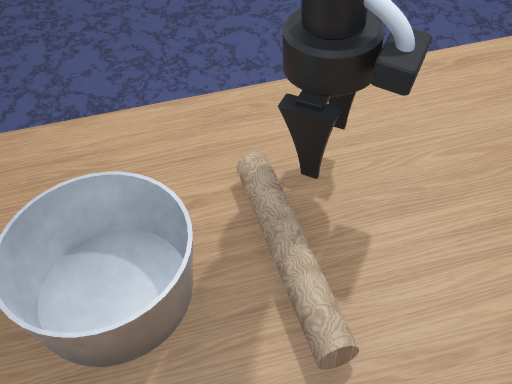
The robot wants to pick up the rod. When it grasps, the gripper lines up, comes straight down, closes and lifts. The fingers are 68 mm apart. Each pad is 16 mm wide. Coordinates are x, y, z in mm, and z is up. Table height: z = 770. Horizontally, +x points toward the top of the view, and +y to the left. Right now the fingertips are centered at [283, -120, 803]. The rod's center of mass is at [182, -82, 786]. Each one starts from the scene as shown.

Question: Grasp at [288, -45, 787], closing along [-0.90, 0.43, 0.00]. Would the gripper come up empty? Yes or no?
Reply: Yes

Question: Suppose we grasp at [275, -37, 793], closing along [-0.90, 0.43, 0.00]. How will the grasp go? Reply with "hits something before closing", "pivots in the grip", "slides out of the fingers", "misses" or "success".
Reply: slides out of the fingers

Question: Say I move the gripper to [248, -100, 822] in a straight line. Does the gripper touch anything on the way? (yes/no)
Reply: no

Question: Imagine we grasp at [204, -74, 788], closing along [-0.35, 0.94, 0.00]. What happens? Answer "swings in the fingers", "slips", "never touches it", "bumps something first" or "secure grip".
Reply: secure grip

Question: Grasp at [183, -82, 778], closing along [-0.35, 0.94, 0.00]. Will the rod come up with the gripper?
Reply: Yes.

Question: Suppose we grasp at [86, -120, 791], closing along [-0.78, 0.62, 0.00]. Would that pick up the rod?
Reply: No

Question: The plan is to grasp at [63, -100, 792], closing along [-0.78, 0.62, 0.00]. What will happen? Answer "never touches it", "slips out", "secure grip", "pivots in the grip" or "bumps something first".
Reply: bumps something first

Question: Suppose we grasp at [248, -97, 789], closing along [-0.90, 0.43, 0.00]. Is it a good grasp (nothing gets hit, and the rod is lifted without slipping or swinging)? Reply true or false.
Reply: false

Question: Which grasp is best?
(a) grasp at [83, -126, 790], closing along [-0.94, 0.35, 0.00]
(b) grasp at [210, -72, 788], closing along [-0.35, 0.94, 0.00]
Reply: (b)

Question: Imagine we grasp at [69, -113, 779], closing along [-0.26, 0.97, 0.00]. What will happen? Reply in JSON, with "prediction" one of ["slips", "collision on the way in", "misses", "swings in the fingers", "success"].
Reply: {"prediction": "misses"}

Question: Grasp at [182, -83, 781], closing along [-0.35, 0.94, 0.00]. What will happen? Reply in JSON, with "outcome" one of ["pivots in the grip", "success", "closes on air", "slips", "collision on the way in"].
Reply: {"outcome": "success"}

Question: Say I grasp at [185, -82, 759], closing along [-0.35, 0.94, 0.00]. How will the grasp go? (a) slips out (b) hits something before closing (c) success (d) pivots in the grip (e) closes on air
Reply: b

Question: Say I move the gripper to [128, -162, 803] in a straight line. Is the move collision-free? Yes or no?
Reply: Yes
